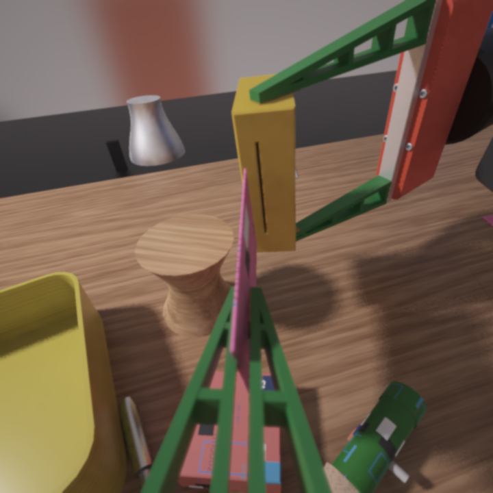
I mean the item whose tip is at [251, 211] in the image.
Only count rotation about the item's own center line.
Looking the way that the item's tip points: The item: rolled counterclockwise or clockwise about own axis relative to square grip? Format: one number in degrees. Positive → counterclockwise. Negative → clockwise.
8
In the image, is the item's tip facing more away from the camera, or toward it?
Away
